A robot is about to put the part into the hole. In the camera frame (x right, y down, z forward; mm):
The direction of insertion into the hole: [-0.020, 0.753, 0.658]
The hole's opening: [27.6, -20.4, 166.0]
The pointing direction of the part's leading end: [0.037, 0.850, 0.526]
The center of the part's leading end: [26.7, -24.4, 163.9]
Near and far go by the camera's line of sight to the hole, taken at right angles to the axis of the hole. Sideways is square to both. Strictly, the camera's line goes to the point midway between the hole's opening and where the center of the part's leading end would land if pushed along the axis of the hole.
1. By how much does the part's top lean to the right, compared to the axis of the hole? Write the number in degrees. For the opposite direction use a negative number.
-5

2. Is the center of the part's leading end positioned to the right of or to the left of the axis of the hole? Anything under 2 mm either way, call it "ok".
ok

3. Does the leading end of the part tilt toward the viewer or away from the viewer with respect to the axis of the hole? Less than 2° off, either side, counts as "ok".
Toward

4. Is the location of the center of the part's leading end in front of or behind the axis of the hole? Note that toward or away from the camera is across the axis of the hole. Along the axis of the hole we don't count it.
Behind
